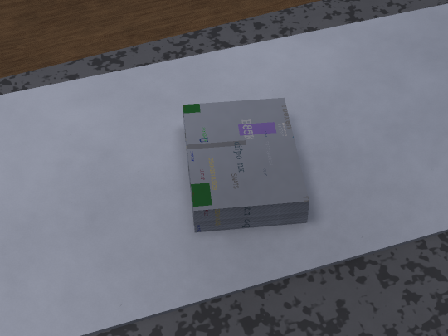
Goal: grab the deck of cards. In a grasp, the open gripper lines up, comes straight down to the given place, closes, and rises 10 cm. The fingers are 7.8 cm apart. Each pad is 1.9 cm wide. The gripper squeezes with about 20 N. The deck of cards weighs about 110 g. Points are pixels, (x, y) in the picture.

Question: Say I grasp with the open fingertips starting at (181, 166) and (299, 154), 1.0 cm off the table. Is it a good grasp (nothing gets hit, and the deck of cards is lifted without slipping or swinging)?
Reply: Yes.
